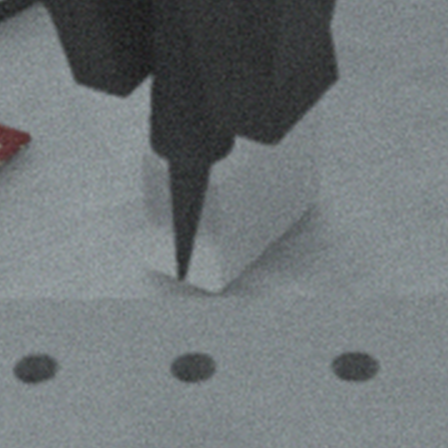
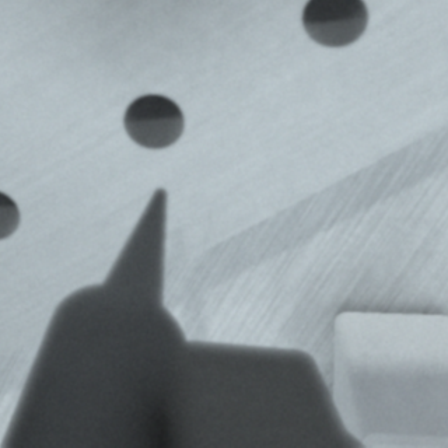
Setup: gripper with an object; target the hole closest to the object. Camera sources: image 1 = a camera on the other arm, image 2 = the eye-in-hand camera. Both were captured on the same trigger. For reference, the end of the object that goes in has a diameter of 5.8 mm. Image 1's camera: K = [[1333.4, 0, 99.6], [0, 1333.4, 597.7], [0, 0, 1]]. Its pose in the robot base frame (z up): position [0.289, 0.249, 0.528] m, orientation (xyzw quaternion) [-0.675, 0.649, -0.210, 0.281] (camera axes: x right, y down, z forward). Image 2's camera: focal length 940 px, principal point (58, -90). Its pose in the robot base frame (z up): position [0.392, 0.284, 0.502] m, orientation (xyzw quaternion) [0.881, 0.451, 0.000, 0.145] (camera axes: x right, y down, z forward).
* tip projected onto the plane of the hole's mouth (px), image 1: (185, 366)
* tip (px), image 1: (181, 277)
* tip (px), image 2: (160, 193)
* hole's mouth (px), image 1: (193, 367)
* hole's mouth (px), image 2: (154, 121)
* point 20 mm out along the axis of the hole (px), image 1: (189, 239)
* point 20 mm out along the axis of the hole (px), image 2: (145, 234)
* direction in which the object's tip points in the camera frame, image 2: [0.25, -0.24, 0.94]
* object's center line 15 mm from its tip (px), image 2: (130, 300)
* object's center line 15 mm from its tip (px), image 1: (189, 177)
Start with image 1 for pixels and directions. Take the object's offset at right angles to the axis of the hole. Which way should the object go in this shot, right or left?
It should go right.
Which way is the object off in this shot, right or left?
It's off to the left.
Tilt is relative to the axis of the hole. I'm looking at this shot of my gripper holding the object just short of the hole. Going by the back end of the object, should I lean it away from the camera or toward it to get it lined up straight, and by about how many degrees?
Away from the camera, 4.8°
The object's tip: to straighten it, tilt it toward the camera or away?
Toward, by 4.8°.
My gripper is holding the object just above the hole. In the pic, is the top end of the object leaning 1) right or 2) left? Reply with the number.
1
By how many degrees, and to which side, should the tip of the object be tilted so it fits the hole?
5.1° to the right
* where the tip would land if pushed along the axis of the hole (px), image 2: (164, 119)
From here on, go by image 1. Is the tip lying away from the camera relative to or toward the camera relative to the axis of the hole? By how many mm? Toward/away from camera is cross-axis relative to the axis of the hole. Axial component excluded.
0.4 mm away
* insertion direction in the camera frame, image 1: [0.08, 0.65, 0.75]
